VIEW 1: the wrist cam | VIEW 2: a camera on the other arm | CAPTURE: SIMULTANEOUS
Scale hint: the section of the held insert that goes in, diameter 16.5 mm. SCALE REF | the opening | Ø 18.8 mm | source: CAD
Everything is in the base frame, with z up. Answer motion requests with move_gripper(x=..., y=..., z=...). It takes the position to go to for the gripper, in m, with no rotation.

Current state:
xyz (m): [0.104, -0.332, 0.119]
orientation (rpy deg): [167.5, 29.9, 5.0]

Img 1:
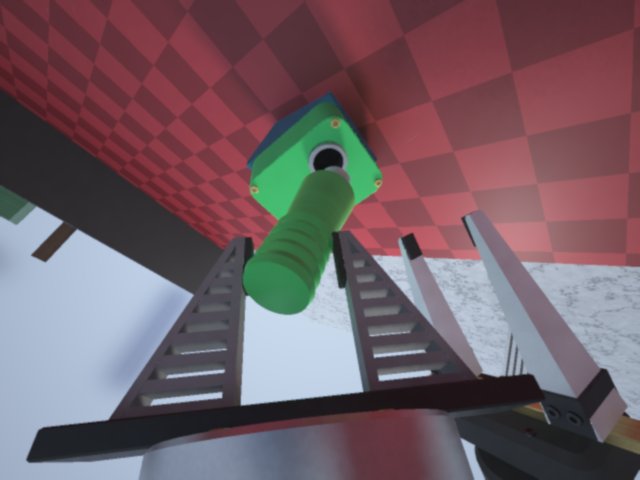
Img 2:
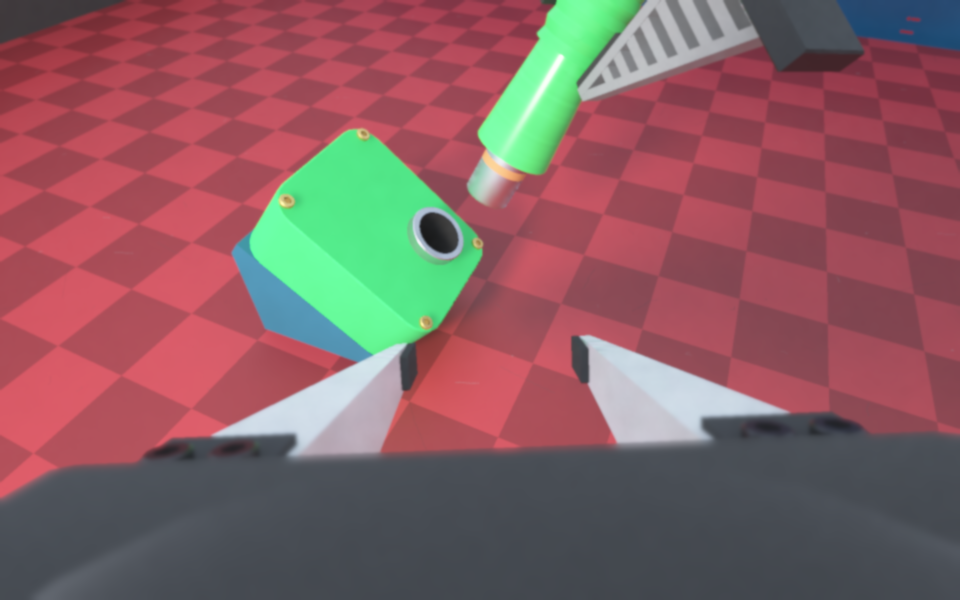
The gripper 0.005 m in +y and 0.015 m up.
move_gripper(x=0.104, y=-0.327, z=0.134)
